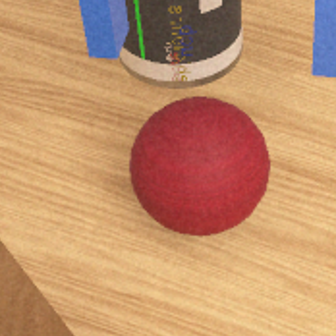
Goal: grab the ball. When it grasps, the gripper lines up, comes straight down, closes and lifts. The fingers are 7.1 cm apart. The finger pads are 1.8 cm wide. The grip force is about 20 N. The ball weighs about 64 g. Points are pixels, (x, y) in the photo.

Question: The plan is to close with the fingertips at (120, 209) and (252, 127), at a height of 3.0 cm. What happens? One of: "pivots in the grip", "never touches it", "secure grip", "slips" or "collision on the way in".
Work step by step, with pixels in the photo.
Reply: Way in: clear.
The fingers overlap it by 2.9 cm from their tips.
Width at the pads: 5.8 cm
Once gripped, the pads press on it about 5° from head-on.
Weight: about 64 g
Center of mass: (200, 166), 0.3 cm horizontally from the middle of where it's gripped
The pads can hold that.
Answer: secure grip
